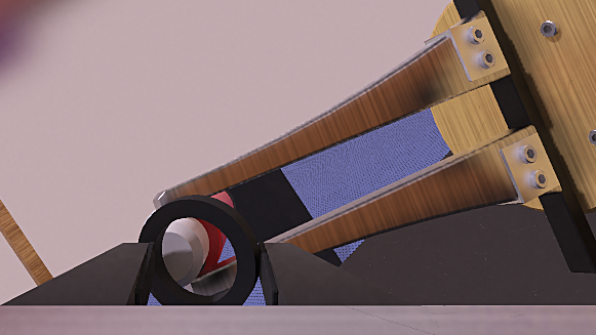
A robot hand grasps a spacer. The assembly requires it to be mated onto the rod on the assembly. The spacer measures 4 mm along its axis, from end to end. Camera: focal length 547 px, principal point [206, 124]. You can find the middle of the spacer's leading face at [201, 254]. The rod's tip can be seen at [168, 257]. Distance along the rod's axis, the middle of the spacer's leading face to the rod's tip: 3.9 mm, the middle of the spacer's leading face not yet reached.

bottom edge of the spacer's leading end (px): [205, 312]
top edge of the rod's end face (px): [168, 232]
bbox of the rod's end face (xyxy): [143, 232, 193, 282]
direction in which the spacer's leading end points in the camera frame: [0.34, -0.13, 0.93]
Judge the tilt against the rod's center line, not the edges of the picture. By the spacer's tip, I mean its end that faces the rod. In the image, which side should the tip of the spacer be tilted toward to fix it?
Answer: Left
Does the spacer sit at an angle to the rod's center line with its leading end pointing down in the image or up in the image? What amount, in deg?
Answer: 10 degrees up
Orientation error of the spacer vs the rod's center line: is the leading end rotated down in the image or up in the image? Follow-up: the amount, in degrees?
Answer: 10 degrees up
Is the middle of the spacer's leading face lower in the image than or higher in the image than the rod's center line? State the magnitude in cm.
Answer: 0.15 cm higher
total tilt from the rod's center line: 18 degrees
